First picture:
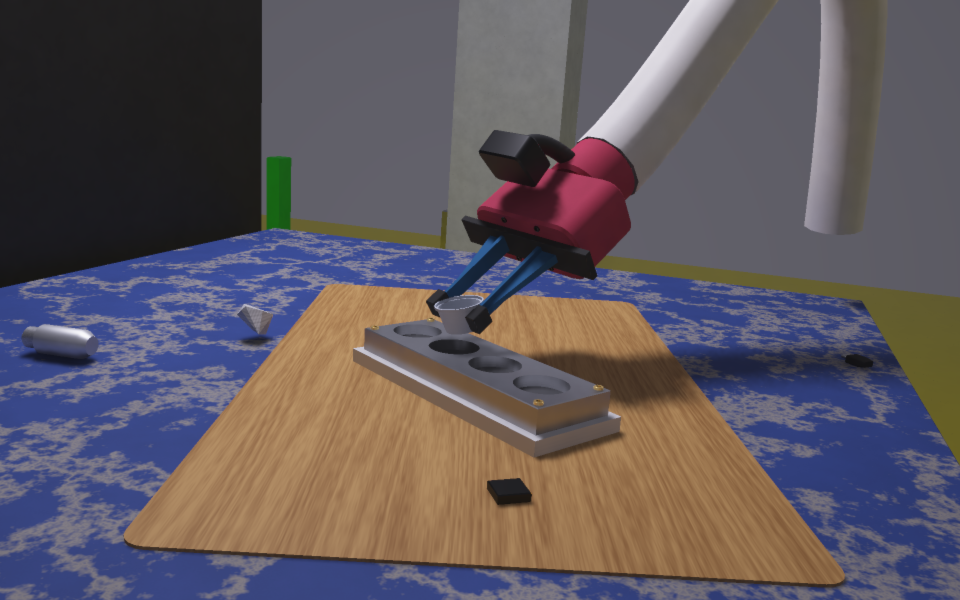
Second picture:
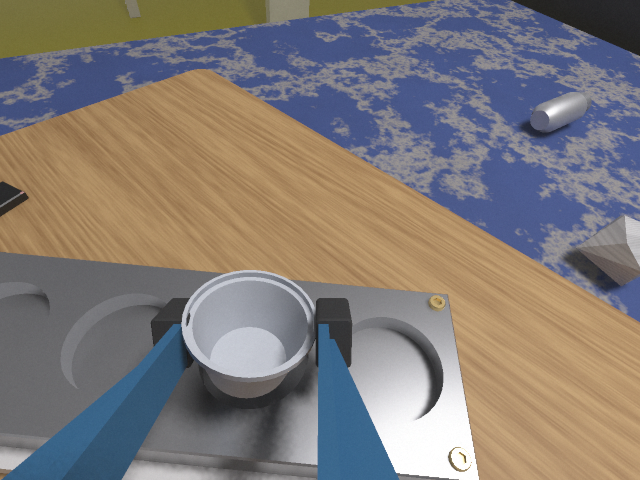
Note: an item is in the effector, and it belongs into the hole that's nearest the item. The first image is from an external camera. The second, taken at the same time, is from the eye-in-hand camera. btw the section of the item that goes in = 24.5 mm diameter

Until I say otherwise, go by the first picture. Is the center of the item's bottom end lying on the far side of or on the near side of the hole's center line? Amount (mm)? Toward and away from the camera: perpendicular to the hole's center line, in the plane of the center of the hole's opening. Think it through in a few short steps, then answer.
The first picture: leading end at [462, 328], hole at [454, 346]
The second picture: leading end at [248, 359], hole at [254, 352]
Let g be the gap along the axis, d the offset away from the first picture's camera, and s the offset to the right in the first picture
s ≈ 5.5 mm
In the first picture it looks 13.2 mm out along the axis: 0.96 g + 0.29 d = 13.2
In the second picture it looks -1.7 mm out along the axis: 0.42 g - 0.78 d - 0.46 s = -1.7
Solving: g = 12.1 mm, d = 5.5 mm
Final answer: Far side, 5.5 mm

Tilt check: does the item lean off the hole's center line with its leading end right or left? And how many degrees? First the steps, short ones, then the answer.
Leading end at [462, 328]
20 mm back along its center line: [458, 302]
If it were straight, that would be at [464, 302]
The difference has a component of 5.6 px left
At about 1.39 px/mm, that's 5.6 / 1.39 = 4.0 mm
Its rear end leans asin(4.0 / 20) = 12° that way, so its leading end points right
Final answer: Right, 12°

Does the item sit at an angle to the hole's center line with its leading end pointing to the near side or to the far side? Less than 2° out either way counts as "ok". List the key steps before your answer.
If it were straight, the item would be seen about 74° from end-on
It's seen about 73° from end-on
Its rear end leans 74 - 73 = 1° to the near side, so its leading end points to the far side
Final answer: ok

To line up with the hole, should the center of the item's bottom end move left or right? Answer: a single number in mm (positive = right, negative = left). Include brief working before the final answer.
Leading end at [462, 328], hole at [454, 346]
Gap along the axis ≈ 12.1 mm
Pushed straight in, it lands at [461, 344]
Its miss has a component of 7.6 px right
Scale that way ≈ 1.38 px/mm
Offset = 7.6 / 1.38 = 5.5 mm
Final answer: -5.5
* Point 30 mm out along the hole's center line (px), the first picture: [456, 306]
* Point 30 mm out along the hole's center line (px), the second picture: [245, 306]
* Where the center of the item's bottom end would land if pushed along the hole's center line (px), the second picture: [252, 374]
